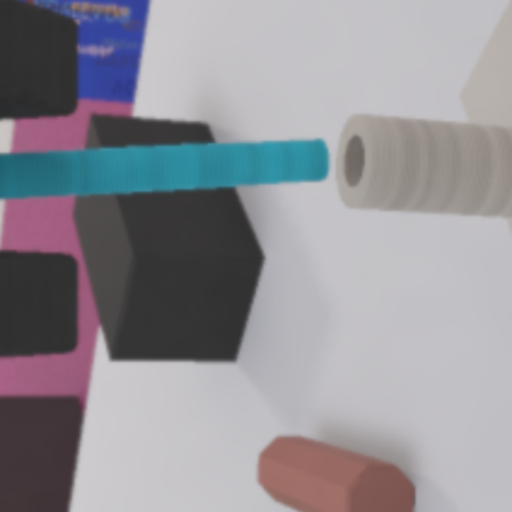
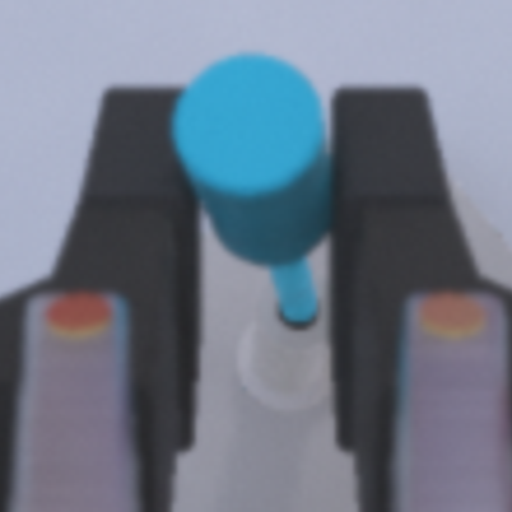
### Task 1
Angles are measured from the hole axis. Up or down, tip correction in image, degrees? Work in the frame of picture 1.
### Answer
Down 6°
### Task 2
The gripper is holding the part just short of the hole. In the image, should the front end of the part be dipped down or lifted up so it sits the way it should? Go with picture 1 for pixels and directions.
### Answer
down
